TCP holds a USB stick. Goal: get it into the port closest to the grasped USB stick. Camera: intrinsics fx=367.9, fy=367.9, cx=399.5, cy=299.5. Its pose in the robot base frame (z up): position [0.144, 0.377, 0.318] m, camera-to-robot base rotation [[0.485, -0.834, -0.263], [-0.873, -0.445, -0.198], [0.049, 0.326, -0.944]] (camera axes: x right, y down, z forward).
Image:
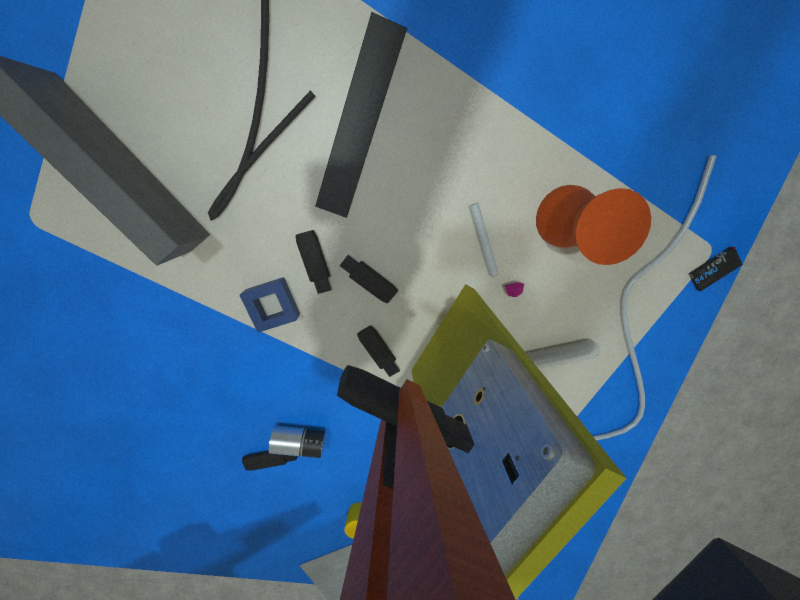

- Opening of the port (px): x=510, y=467
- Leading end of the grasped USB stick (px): x=467, y=438
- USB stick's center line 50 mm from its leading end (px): x=352, y=384
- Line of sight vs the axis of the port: 54 degrees
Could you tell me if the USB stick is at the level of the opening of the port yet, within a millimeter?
No
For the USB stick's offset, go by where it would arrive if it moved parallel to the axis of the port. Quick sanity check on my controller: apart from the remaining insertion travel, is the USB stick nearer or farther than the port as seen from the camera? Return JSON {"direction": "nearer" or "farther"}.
{"direction": "nearer"}
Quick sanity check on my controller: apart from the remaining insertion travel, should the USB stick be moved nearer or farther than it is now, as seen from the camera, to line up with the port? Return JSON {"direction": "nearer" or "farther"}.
{"direction": "farther"}
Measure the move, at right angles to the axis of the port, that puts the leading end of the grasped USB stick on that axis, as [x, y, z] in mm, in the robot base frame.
[-3.6, 0.0, 1.1]
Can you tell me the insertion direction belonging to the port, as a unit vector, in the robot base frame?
[0.00, -1.00, 0.00]
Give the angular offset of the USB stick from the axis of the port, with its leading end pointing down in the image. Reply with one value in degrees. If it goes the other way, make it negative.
1
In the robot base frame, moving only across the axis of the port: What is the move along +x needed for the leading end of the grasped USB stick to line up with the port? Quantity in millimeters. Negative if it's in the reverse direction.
-3.6
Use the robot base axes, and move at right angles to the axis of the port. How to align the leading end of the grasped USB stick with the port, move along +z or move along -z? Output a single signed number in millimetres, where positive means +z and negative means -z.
1.1
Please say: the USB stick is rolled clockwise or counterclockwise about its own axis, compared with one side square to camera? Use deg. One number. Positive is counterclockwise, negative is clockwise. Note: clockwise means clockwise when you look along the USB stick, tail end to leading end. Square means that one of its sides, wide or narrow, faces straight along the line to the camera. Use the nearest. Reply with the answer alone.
-29
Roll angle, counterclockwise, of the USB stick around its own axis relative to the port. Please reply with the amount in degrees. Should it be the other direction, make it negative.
1
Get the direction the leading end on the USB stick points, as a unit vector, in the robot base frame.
[-0.02, -1.00, 0.00]
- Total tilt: 1 degree
